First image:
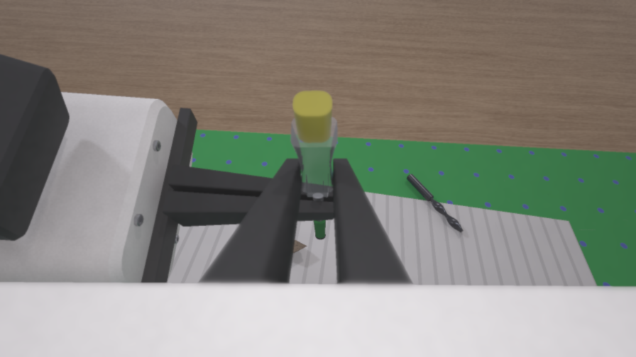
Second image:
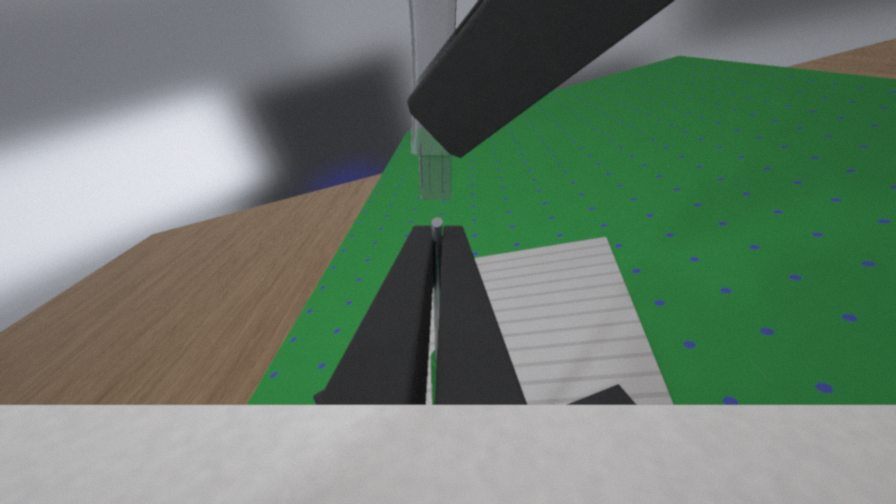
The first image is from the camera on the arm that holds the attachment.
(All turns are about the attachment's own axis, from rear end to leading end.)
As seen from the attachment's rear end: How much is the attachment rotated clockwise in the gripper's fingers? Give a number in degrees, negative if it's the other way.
0
